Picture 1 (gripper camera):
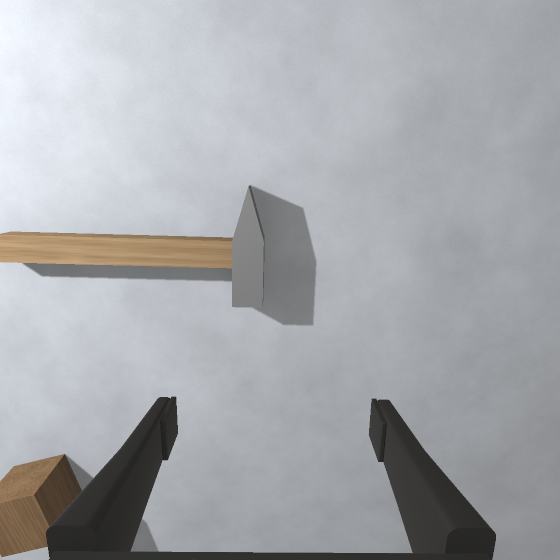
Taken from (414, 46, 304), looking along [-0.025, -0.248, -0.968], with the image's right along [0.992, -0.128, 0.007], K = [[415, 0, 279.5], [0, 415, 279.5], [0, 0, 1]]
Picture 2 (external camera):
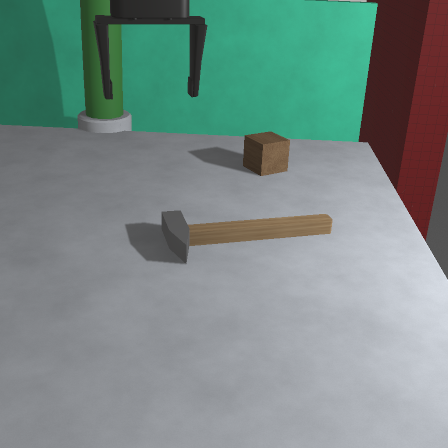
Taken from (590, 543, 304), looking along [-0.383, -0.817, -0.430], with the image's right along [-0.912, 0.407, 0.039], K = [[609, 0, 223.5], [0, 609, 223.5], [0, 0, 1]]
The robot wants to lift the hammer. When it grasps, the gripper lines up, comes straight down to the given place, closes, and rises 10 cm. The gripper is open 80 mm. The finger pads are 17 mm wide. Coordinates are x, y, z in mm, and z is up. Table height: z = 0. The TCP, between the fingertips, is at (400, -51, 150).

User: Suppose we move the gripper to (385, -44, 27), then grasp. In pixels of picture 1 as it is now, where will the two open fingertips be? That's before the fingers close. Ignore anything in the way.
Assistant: (195, 307) and (309, 309)

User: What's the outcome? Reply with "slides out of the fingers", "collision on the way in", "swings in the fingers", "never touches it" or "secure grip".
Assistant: never touches it

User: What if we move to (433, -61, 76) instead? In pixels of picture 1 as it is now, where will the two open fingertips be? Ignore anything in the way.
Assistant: (265, 352) and (399, 353)
